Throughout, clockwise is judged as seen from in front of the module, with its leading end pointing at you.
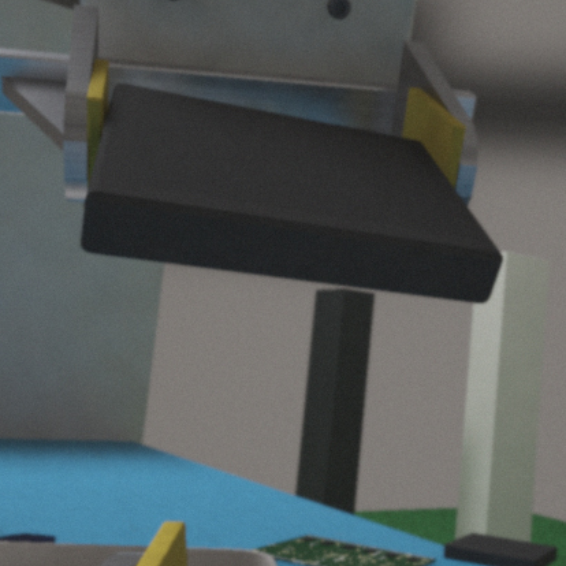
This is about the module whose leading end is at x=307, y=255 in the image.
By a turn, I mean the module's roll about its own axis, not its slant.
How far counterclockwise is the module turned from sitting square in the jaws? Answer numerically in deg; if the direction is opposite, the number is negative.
-6
